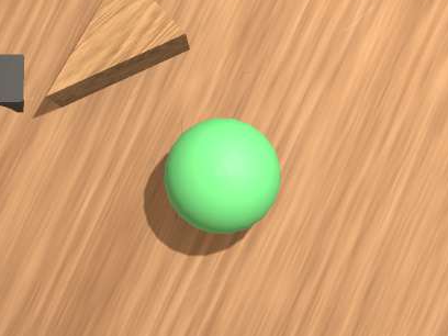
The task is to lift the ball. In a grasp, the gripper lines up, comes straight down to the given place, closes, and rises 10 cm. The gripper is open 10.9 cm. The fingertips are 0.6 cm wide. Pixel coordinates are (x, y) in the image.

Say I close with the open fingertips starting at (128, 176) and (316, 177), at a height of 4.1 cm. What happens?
It's held firmly, and lifts cleanly.
